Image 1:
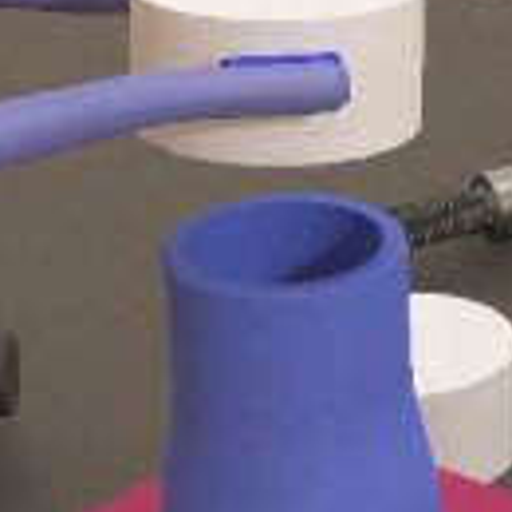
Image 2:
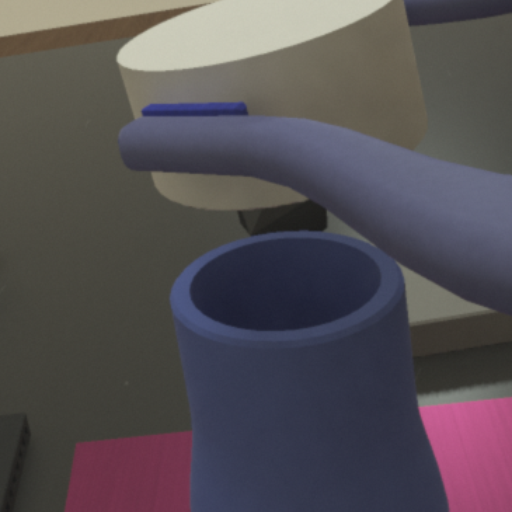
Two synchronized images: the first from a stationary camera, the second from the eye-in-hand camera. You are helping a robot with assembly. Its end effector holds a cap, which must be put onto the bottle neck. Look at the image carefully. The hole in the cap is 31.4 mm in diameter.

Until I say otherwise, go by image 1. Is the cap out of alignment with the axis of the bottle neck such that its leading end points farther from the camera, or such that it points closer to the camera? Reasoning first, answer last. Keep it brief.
If it were straight, the cap would be seen about 68° from end-on
It's seen about 73° from end-on
Its top leans 73 - 68 = 5° farther from the camera, so its leading end points closer to the camera
Answer: closer
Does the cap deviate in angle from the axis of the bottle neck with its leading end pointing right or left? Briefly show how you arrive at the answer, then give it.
Leading end at (275, 122)
10 mm back along its center line: (275, 43)
If it were straight, that would be at (270, 45)
The difference has a component of 5.0 px right
At about 8.22 px/mm, that's 5.0 / 8.22 = 0.6 mm
Its top leans asin(0.6 / 10) = 3° that way, so its leading end points left
Answer: left
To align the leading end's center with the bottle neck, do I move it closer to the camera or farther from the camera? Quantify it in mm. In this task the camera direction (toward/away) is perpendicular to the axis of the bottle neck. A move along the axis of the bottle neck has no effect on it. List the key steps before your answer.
Image 1: leading end at (275, 122), bottle neck at (283, 241)
Image 2: leading end at (285, 147), bottle neck at (282, 279)
Let g be the gap along the axis, d the offset away from image 1's camera, and s the offset to the right in image 1
s ≈ -0.2 mm
In image 1 it looks 14.6 mm out along the axis: 0.91 g + 0.41 d = 14.6
In image 2 it looks 16.9 mm out along the axis: 0.88 g - 0.34 d + 0.33 s = 16.9
Solving: g = 17.8 mm, d = -3.9 mm
Answer: 3.9 mm farther
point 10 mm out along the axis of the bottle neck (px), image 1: (279, 168)
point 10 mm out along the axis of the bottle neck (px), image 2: (272, 211)
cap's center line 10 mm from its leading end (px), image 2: (267, 76)
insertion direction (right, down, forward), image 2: [0.19, 0.95, 0.27]
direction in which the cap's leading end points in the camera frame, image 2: [0.29, 0.92, 0.26]
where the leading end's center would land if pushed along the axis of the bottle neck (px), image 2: (302, 268)
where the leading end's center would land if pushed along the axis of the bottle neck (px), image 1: (283, 254)
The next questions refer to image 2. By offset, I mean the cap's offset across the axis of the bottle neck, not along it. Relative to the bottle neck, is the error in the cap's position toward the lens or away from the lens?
Away from the lens
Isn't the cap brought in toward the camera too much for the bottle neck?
No
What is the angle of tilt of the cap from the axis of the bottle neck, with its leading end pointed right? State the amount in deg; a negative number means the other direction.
6
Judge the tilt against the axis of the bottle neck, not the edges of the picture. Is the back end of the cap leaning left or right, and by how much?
Left, 6°
